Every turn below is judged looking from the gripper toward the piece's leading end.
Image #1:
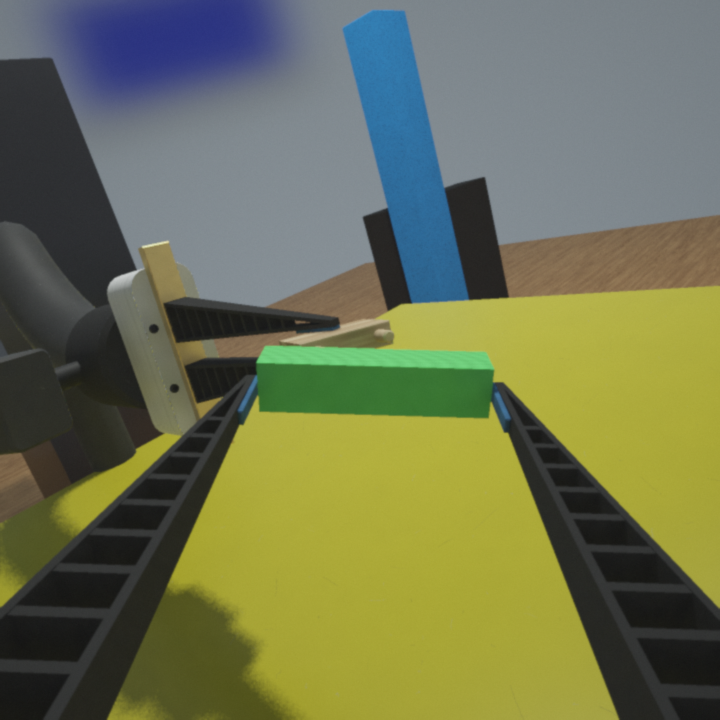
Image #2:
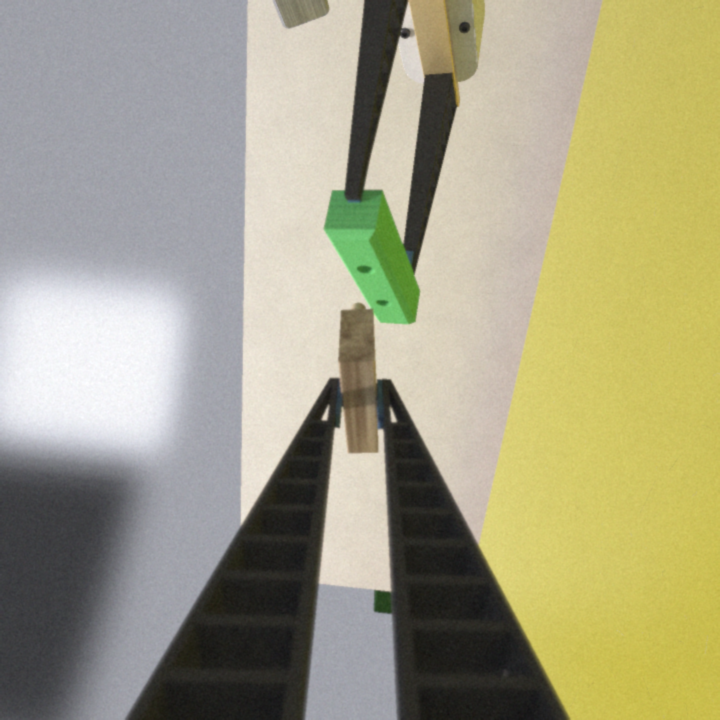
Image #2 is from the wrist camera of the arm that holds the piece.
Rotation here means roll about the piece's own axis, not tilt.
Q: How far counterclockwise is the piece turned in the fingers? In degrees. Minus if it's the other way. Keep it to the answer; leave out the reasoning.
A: 4.0
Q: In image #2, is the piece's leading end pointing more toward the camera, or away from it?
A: away
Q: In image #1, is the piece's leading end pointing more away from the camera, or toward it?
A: toward
